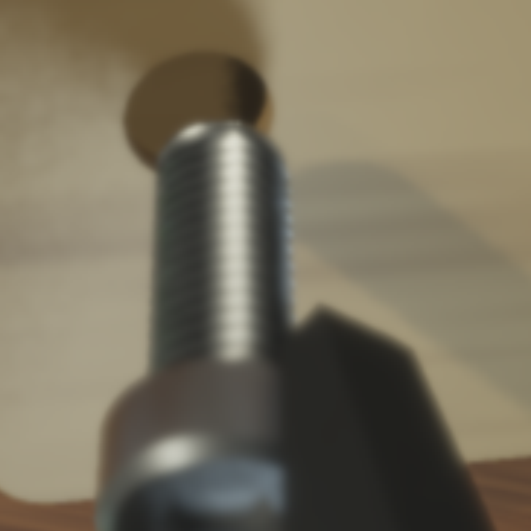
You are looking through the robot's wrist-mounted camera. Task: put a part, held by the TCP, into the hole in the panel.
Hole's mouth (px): (198, 117)
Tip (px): (221, 168)
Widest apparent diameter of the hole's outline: 152 px
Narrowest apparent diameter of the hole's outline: 129 px
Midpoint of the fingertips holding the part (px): (257, 423)
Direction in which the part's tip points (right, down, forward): [-0.01, -0.63, 0.78]
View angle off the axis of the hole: 32°
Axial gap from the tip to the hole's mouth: 5.4 mm
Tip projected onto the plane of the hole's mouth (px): (208, 122)
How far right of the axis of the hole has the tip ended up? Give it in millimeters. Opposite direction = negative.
0.5
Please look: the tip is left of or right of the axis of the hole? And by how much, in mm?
0.5 mm right
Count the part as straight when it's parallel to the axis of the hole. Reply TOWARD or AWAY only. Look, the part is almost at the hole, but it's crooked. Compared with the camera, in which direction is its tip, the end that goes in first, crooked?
TOWARD
